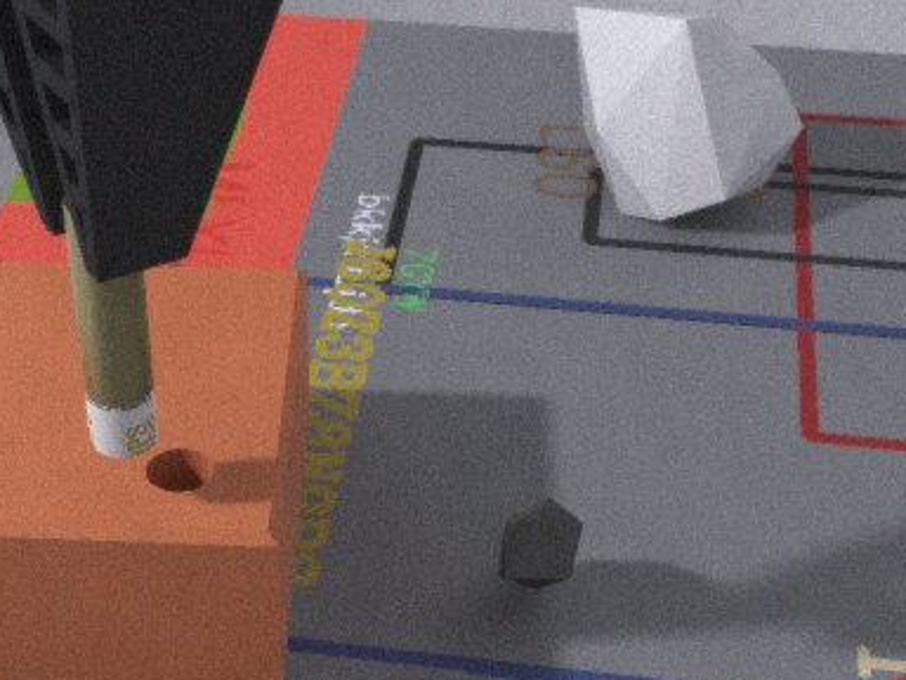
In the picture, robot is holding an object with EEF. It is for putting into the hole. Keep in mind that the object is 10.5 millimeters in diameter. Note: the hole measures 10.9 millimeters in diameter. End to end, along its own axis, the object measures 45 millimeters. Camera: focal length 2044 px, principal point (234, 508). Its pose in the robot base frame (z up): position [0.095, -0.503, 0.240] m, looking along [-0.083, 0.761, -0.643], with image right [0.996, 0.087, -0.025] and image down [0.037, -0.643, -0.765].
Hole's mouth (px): (179, 470)
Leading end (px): (124, 437)
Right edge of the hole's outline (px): (214, 467)
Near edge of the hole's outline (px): (181, 491)
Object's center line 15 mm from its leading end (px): (116, 361)
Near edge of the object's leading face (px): (125, 459)
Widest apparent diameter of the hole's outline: 69 px
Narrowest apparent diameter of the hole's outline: 43 px
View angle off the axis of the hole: 51 degrees
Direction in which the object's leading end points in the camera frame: [0.04, 0.73, 0.68]
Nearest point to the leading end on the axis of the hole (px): (176, 417)
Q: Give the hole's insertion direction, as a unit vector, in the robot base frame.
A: [0.00, 0.00, -1.00]
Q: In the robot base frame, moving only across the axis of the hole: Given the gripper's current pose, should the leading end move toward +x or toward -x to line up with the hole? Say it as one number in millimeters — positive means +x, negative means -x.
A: 7.5
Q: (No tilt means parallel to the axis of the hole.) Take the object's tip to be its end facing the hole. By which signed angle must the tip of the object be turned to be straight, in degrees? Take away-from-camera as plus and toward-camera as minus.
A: -3°
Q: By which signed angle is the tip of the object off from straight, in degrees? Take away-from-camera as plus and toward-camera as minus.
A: +3°
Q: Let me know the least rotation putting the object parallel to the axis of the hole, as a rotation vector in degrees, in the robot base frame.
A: [-3, 1, 0]
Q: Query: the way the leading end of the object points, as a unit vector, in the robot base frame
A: [0.01, 0.05, -1.00]
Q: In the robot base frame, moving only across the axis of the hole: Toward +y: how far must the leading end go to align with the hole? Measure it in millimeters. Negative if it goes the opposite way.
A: 5.5
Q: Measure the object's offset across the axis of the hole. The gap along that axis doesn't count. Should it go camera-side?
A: No.
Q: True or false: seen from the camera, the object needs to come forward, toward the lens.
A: False
